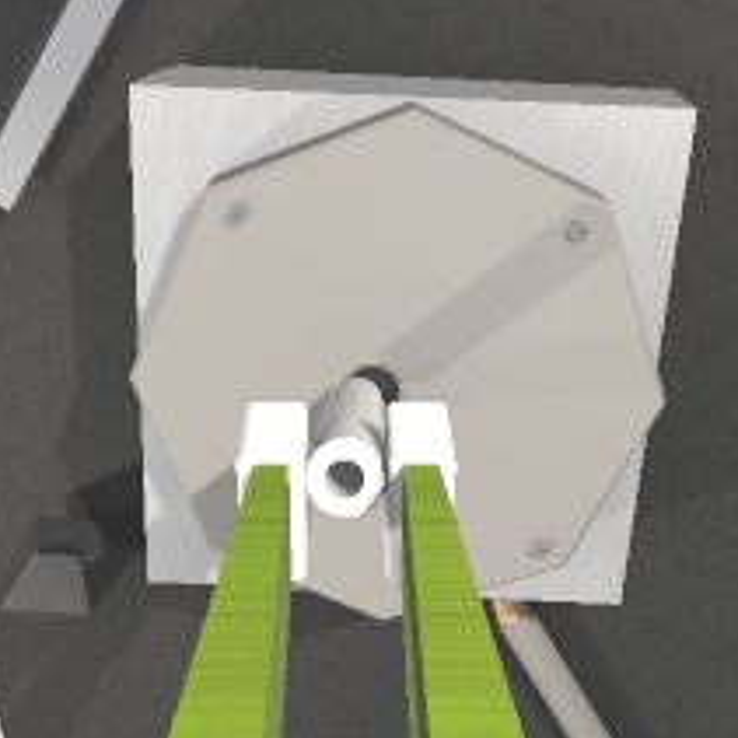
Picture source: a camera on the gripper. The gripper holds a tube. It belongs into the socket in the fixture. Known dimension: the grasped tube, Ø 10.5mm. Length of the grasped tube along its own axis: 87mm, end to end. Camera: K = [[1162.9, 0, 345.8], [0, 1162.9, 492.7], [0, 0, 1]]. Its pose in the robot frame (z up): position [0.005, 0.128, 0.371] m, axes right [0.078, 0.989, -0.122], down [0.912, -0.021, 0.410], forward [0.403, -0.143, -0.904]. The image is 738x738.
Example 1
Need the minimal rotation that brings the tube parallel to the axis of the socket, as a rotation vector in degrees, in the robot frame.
[1, 14, -1]
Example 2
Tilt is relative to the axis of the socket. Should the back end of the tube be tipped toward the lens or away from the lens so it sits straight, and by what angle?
Away from the lens, 14°
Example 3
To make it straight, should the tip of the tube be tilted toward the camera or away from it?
The tip should be tilted 14° toward the camera.
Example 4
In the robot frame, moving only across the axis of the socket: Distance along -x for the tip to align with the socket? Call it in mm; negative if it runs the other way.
-1
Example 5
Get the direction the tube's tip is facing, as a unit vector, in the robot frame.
[0.23, -0.11, -0.97]
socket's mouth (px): (372, 394)
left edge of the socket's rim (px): (345, 393)
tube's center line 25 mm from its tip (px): (354, 418)
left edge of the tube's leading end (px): (330, 402)
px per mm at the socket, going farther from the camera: 4.5
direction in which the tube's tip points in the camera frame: [0.03, -0.19, 0.98]
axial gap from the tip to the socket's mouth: 7 mm
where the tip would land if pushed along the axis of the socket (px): (357, 392)
